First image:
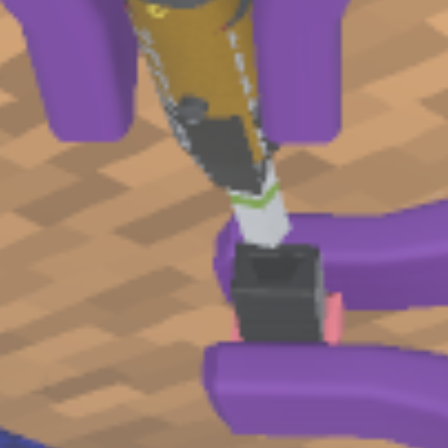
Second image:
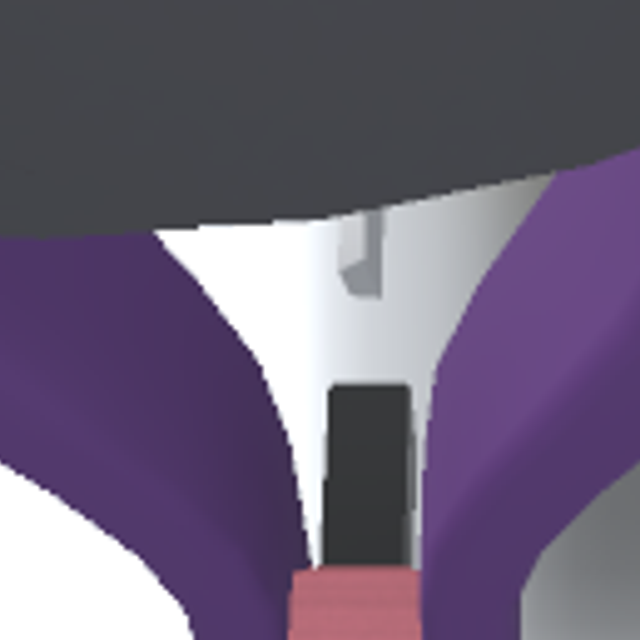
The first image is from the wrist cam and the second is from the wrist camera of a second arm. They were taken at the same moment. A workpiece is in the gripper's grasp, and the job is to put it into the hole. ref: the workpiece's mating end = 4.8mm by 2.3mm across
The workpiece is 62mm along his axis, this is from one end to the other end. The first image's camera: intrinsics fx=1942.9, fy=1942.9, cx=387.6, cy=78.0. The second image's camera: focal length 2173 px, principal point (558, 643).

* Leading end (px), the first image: (263, 235)
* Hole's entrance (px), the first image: (274, 267)
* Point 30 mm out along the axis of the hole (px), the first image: (250, 130)
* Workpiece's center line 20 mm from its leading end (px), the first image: (234, 143)
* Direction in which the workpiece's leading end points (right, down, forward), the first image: [0.07, 0.47, 0.88]
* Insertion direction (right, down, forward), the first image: [0.02, 0.49, 0.87]
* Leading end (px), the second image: (358, 281)
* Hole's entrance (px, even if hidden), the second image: (374, 414)
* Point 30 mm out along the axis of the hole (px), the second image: (389, 85)
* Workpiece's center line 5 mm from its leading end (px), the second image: (359, 228)
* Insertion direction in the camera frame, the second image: [0.00, 0.89, -0.45]
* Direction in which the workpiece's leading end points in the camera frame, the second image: [0.02, 0.87, -0.49]
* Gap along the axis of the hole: 11.6 mm
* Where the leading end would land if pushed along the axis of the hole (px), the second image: (351, 415)
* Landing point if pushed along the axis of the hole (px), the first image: (272, 282)
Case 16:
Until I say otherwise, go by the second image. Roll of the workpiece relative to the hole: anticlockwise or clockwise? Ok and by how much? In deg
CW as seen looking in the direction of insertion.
11.7° clockwise
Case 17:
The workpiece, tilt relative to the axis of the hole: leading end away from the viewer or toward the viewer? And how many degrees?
2.8° toward
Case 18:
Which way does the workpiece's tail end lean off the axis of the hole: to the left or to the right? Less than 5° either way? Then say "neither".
neither
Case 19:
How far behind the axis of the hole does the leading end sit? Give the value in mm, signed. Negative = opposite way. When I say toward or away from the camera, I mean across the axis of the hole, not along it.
0.3
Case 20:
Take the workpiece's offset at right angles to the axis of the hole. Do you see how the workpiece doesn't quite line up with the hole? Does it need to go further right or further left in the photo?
It needs to go further right.
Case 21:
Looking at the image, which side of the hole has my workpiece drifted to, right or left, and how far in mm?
Left, 1.6 mm
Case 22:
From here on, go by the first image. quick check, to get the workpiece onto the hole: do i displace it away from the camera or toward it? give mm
away from the camera, 1.6 mm
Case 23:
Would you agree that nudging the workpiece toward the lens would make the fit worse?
Yes
